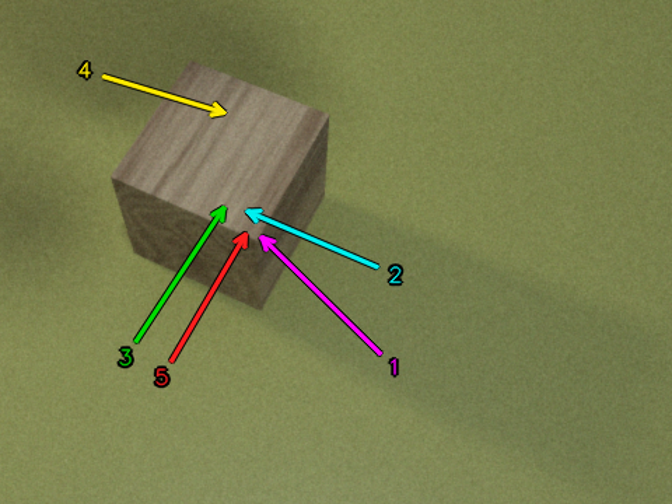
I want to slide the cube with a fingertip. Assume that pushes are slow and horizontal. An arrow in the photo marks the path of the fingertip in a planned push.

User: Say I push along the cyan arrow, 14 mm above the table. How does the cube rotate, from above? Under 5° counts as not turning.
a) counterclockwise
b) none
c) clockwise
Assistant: b
